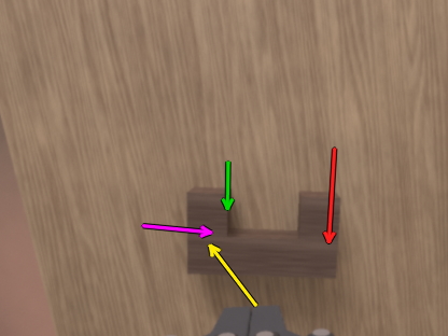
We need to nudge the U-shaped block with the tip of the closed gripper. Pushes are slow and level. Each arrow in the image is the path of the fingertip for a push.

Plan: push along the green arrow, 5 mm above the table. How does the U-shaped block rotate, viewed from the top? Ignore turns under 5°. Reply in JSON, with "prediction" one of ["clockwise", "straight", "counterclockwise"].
{"prediction": "counterclockwise"}
